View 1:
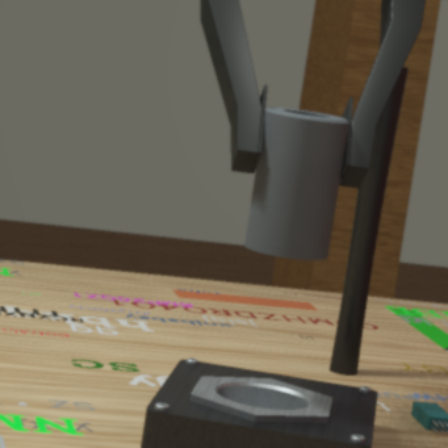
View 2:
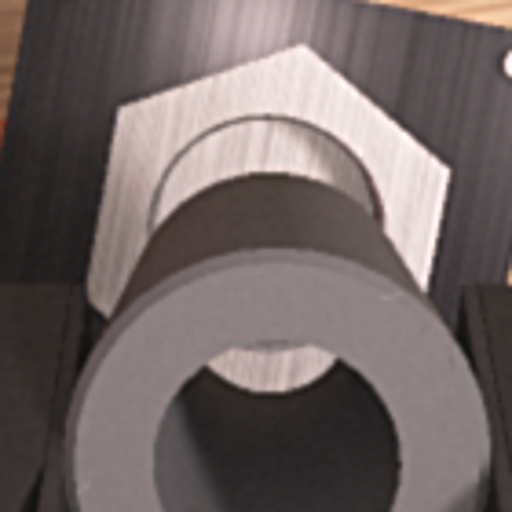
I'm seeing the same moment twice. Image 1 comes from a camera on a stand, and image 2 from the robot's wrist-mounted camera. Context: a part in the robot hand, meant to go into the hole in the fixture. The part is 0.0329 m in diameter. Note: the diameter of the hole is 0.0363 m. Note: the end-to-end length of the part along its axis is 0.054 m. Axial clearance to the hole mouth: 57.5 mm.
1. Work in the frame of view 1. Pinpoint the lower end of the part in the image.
[286, 251]
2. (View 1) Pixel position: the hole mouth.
[263, 395]
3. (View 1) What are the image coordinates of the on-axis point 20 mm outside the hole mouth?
[271, 345]
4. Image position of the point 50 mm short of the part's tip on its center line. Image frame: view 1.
[305, 124]
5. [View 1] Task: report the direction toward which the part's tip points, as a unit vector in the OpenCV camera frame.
[-0.15, 0.99, 0.03]
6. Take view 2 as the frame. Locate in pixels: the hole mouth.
[266, 234]
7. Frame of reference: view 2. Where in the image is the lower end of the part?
[269, 311]
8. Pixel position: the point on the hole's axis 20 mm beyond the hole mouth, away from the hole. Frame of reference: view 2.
[267, 255]
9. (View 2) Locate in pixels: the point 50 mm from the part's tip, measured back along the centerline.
[276, 446]
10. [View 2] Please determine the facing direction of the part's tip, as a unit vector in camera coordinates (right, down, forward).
[0.00, -0.06, 1.00]
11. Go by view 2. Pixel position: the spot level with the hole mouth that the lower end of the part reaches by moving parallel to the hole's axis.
[266, 234]
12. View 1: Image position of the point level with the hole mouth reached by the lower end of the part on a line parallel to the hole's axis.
[263, 395]
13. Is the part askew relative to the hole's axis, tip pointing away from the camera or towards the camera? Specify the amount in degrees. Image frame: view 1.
0.0 degrees
